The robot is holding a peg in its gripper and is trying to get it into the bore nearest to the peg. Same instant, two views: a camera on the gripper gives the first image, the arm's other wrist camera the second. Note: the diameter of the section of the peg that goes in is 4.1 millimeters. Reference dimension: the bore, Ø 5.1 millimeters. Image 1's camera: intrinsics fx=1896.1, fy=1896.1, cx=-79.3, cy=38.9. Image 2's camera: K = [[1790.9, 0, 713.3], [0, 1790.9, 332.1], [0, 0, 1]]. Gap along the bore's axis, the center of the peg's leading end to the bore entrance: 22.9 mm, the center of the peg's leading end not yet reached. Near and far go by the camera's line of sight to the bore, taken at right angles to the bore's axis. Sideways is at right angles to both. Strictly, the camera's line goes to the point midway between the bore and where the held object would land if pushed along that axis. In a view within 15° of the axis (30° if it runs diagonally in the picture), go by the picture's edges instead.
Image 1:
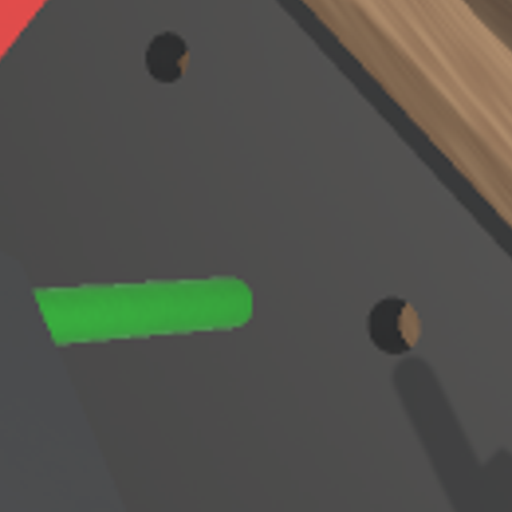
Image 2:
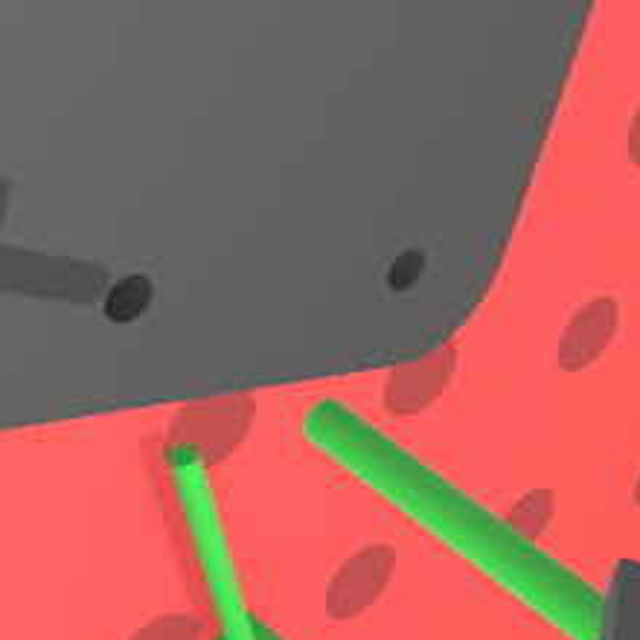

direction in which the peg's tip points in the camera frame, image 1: [0.68, 0.06, 0.73]
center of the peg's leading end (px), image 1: [231, 302]
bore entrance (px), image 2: [128, 298]

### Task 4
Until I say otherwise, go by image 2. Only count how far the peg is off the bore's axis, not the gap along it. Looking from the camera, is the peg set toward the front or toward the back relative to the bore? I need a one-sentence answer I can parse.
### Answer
It is set toward the back.

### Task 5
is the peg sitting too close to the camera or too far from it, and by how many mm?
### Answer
too far from the camera, 2.8 mm
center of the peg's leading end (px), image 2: [322, 419]
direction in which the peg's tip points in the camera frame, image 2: [-0.75, -0.46, 0.47]
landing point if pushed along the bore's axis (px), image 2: [163, 291]
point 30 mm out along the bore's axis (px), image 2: [343, 473]
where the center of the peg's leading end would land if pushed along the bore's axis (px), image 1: [364, 298]

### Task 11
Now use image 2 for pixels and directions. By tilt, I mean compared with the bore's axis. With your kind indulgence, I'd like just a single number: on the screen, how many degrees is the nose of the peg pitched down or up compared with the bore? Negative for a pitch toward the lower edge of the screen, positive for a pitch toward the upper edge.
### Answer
-1.7°
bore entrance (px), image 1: [393, 326]

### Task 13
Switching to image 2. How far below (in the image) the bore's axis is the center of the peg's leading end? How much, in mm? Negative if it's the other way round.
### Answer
-2.4
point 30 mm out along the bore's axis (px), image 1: [214, 336]
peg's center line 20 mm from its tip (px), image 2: [483, 538]
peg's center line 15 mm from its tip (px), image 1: [122, 311]
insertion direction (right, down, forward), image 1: [0.66, 0.09, 0.75]

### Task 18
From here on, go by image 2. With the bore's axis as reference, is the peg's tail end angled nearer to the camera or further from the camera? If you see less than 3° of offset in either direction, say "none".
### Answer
none

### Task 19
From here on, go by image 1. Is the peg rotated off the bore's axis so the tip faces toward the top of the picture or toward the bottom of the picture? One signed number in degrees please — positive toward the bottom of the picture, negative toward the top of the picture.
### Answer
-1.3
